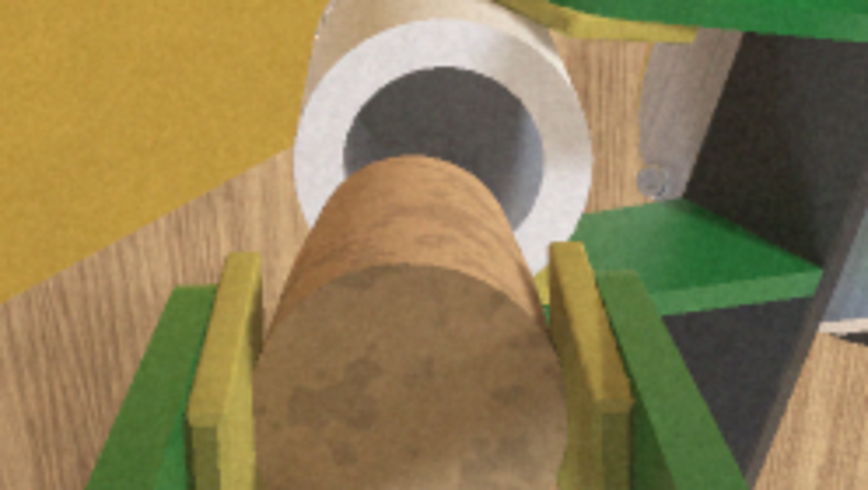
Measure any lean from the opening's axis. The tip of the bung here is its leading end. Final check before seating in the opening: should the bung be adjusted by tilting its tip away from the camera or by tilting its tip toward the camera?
It should be adjusted by tilting its tip 1.9° toward the camera.
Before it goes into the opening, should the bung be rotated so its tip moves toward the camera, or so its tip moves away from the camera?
It should be rotated so its tip moves toward the camera.
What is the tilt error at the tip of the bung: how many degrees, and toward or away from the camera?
1.9° away from the camera
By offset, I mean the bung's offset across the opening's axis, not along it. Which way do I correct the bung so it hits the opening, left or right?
right
